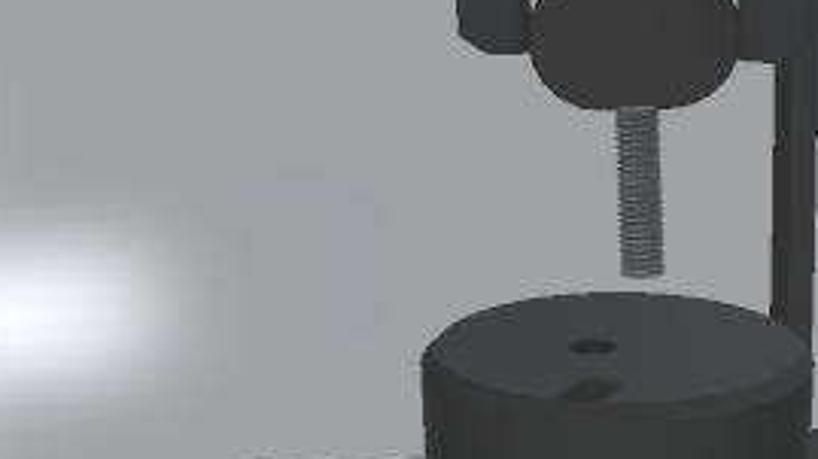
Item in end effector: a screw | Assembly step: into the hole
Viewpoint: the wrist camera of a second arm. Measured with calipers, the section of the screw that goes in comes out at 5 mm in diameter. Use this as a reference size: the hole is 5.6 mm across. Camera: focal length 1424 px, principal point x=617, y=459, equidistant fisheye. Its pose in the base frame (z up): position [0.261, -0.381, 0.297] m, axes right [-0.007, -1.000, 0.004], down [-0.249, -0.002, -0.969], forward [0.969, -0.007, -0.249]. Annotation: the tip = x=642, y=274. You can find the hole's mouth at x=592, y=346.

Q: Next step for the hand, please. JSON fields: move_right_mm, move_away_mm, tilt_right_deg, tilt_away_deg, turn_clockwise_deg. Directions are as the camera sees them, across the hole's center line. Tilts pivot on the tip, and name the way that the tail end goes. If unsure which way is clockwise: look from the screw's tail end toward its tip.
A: {"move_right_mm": -5.5, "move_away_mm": 4.0, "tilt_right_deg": 2, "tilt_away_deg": -1, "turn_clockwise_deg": 0}

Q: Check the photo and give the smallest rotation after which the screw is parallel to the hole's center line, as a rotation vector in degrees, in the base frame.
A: [2, -1, 0]

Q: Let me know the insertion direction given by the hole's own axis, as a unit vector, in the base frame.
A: [0.14, 0.00, -0.99]

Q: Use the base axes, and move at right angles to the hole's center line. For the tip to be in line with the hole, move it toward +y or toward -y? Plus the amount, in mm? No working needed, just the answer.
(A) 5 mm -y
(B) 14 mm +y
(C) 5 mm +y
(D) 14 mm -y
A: C

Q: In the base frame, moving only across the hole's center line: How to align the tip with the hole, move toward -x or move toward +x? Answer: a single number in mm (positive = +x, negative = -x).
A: +4

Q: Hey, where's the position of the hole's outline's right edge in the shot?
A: x=617, y=346

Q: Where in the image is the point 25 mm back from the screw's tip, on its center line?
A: x=634, y=42

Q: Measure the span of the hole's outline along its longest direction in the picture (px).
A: 49 px

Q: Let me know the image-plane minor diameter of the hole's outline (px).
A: 15 px

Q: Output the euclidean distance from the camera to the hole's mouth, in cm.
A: 16.0 cm

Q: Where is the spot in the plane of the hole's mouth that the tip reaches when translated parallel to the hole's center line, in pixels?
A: x=642, y=358

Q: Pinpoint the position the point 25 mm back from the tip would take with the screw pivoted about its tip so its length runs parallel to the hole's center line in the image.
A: x=644, y=42
